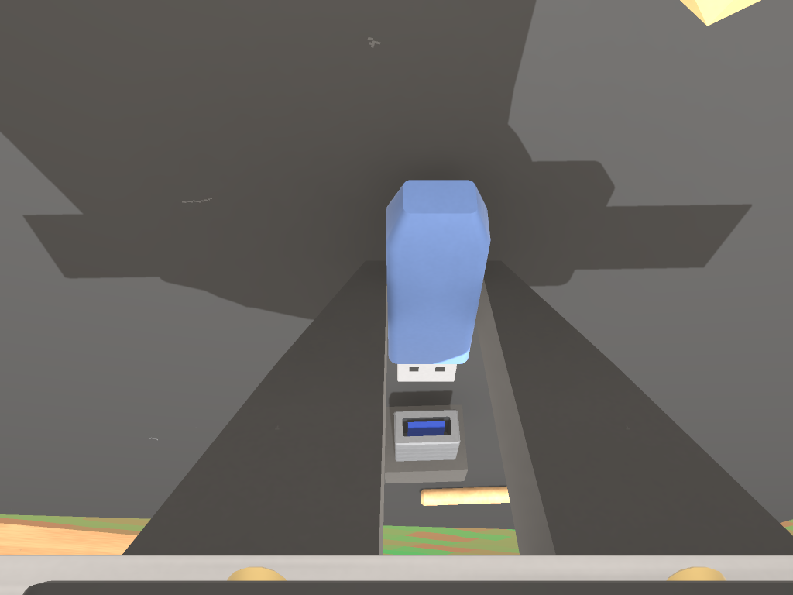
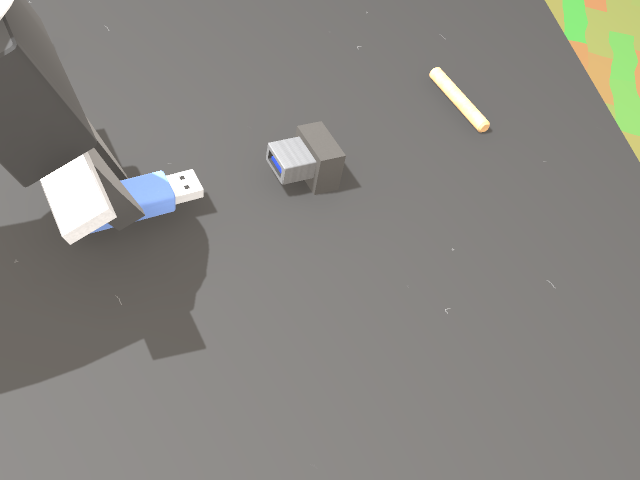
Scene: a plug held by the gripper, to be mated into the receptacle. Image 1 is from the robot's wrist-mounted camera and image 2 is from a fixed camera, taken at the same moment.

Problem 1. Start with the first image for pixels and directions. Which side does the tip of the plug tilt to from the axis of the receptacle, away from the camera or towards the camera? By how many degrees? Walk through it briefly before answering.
If it were straight, the plug would be seen about 24° from end-on
It's seen about 28° from end-on
Its back end leans 28 - 24 = 4° away from the camera, so its tip points towards the camera
=> 4 degrees towards
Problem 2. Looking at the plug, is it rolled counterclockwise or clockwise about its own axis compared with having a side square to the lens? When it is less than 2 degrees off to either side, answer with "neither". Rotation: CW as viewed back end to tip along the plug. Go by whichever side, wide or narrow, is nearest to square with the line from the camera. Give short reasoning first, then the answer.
Across its tip, its midline runs from (397, 372) to (453, 372)
Square to the camera, that would run from (397, 370) to (453, 375)
So it's rolled about 6° counterclockwise
=> Counterclockwise
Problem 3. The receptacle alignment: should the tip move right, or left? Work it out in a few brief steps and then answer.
Tip at (425, 372), receptacle at (426, 426)
Gap along the axis ≈ 33.6 mm
Pushed straight in, it lands at (420, 426)
Its miss has a component of 5.8 px left
Scale that way ≈ 3.88 px/mm
Offset = 5.8 / 3.88 = 1.5 mm
=> Right
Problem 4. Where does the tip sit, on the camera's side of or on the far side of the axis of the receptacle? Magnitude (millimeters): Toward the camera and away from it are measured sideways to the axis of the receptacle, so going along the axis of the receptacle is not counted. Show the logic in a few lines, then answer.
The first image: tip at (425, 372), receptacle at (426, 426)
The second image: tip at (198, 182), receptacle at (274, 163)
Let g be the gap along the axis, d the offset away from the first image's camera, and s the offset to the right in the first image
s ≈ -1.5 mm
In the first image it looks 11.1 mm out along the axis: 0.34 g + 0.94 d + 0.01 s = 11.1
In the second image it looks 30.7 mm out along the axis: 0.93 g + 0.3 d + 0.22 s = 30.7
Solving: g = 33.5 mm, d = -0.3 mm
=> 0.3 mm to the camera's side
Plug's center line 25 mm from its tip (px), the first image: (430, 307)
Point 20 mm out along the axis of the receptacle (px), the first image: (430, 396)
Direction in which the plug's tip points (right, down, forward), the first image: [0.00, 0.57, 0.82]
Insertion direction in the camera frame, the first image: [0.00, 0.52, 0.86]
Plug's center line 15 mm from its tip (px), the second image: (161, 192)
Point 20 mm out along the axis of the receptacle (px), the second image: (229, 173)
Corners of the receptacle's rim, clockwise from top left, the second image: (269, 149), (281, 169), (280, 178), (267, 158)
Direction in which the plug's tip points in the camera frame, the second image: [0.90, -0.26, 0.35]
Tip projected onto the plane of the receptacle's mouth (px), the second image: (276, 166)
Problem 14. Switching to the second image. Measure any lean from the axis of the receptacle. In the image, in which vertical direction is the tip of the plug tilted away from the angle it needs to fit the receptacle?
Up
